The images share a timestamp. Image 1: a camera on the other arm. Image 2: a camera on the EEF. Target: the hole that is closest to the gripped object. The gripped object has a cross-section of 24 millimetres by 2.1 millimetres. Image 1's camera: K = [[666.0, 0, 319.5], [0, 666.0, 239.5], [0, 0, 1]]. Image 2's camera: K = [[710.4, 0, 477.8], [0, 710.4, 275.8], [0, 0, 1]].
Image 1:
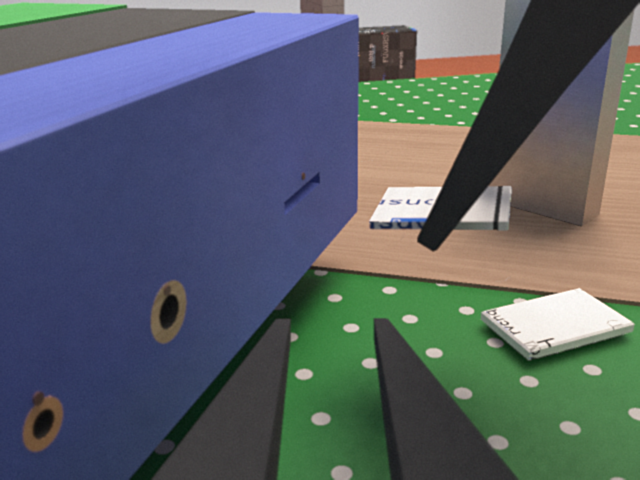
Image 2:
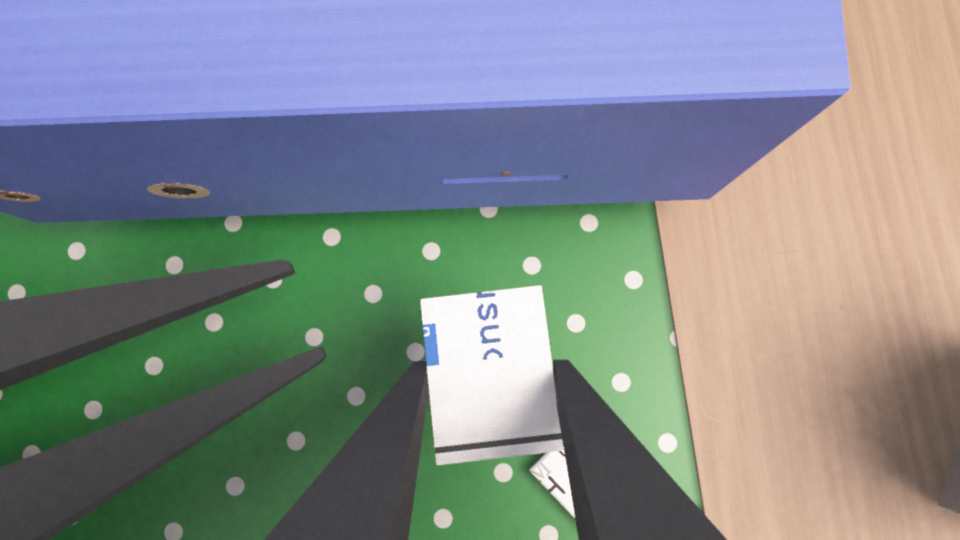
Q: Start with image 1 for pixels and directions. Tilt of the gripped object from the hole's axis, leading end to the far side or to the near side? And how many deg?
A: 2° to the near side
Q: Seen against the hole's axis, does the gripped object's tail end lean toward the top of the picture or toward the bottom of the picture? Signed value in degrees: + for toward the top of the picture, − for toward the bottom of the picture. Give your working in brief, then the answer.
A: Leading end at x=379, y=207
30 mm back along its center line: x=501, y=206
If it were straight, that would be at x=499, y=221
The difference has a component of 15.1 px toward the top of the picture
At about 4.17 px/mm, that's 15.1 / 4.17 = 3.6 mm
Its tail end leans asin(3.6 / 30) = 7° that way, so its leading end points toward the bottom of the picture
Answer: 7
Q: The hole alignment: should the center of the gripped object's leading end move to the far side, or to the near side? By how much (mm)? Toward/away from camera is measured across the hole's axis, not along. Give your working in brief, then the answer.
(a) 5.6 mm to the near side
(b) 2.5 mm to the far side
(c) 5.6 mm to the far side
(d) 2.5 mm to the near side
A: Image 1: leading end at x=379, y=207, hole at x=303, y=192
Image 2: leading end at x=481, y=293, hole at x=505, y=179
Let g be the gap along the axis, d the offset away from image 1's camera, and s the offset downward in image 1
s ≈ 1.5 mm
In image 1 it looks 19.7 mm out along the axis: 0.93 g + 0.36 d = 19.7
In image 2 it looks -5.7 mm across the axis (right is positive): 0.91 d - 0.41 s = -5.7
Solving: g = 23.3 mm, d = -5.6 mm
Answer: c
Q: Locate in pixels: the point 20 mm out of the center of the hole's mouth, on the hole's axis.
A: x=373, y=200
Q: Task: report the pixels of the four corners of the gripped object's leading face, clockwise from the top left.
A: x=387, y=187, x=388, y=194, x=369, y=229, x=368, y=221
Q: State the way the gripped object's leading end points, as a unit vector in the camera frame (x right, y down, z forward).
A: [-0.95, -0.01, 0.30]
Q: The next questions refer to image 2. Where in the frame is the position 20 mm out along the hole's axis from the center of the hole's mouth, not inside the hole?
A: x=509, y=276
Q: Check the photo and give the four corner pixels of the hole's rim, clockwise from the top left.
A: x=442, y=179, x=568, y=174, x=567, y=179, x=443, y=183
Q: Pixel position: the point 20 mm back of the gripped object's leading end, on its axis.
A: x=492, y=394
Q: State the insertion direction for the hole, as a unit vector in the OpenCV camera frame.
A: [-0.03, -0.99, 0.13]
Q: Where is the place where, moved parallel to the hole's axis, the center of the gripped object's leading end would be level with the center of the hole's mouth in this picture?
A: x=477, y=179
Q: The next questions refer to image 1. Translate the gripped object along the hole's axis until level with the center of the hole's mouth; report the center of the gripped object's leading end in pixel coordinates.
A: x=294, y=196
